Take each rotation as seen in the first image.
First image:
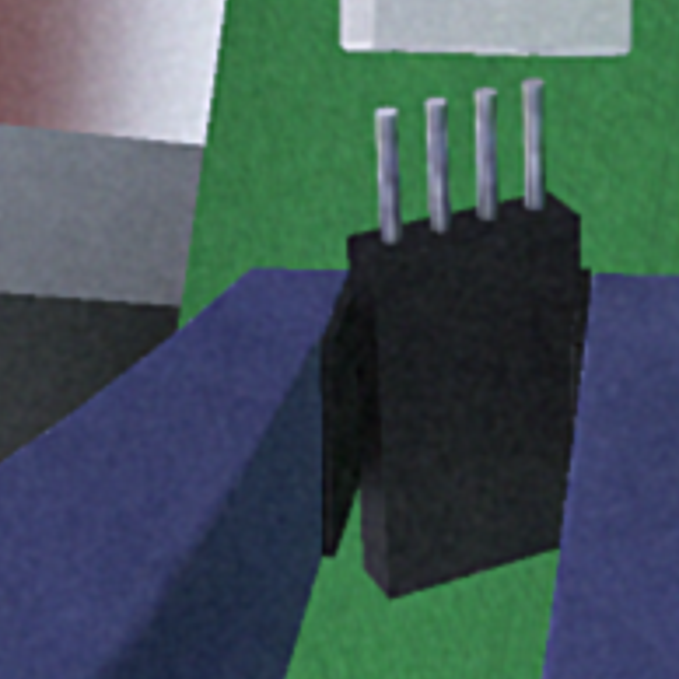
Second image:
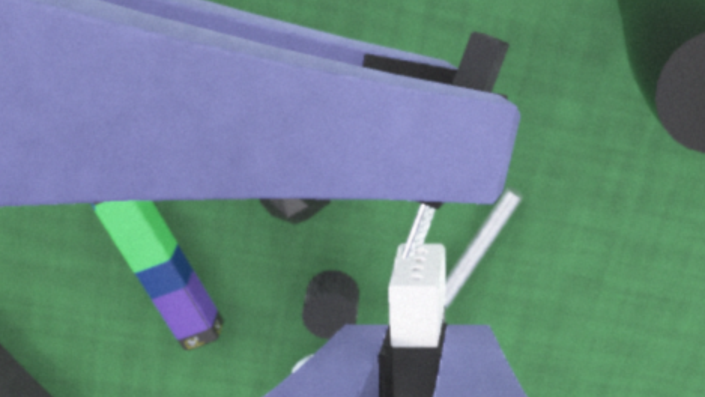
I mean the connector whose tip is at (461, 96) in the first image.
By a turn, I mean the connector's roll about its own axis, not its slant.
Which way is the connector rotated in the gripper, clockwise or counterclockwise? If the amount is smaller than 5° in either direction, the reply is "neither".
counterclockwise
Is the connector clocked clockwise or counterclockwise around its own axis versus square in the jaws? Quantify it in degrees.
counterclockwise, 30°
